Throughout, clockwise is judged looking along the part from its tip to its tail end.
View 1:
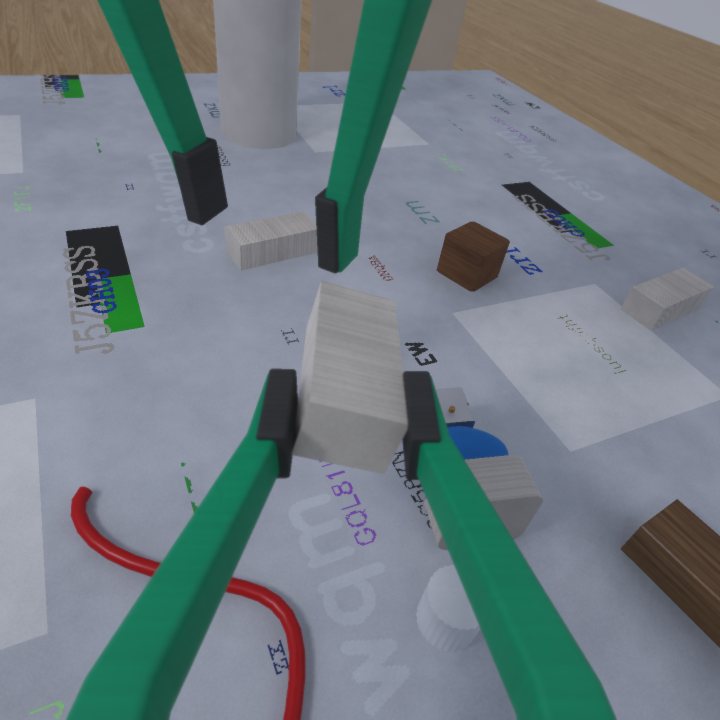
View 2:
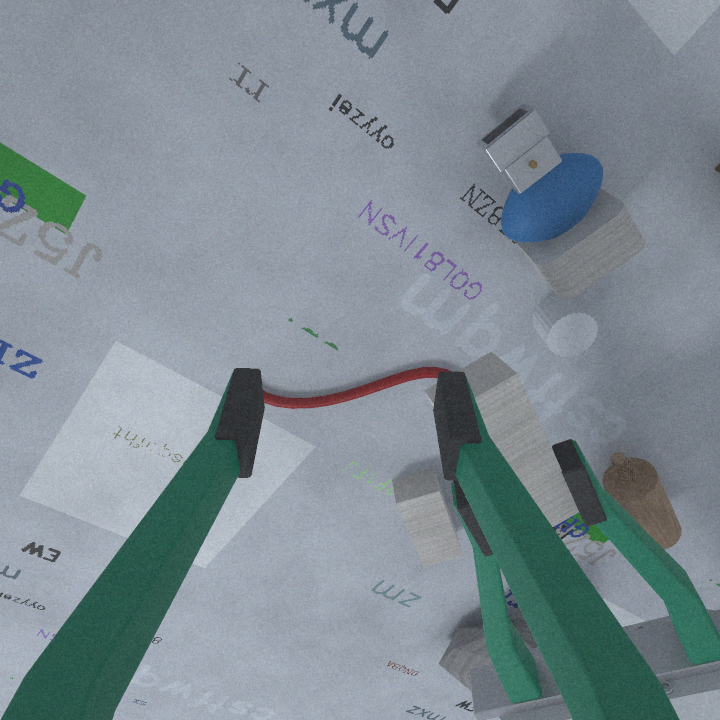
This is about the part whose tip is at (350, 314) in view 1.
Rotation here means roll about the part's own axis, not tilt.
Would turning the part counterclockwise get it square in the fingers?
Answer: no
